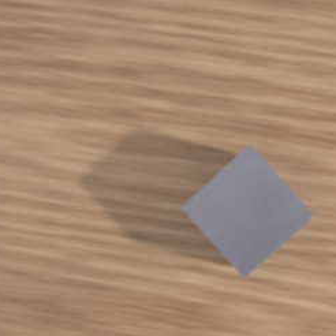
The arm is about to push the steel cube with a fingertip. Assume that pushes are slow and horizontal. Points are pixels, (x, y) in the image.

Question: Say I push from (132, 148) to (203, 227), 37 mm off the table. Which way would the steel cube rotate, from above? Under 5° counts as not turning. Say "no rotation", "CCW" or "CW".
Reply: CCW
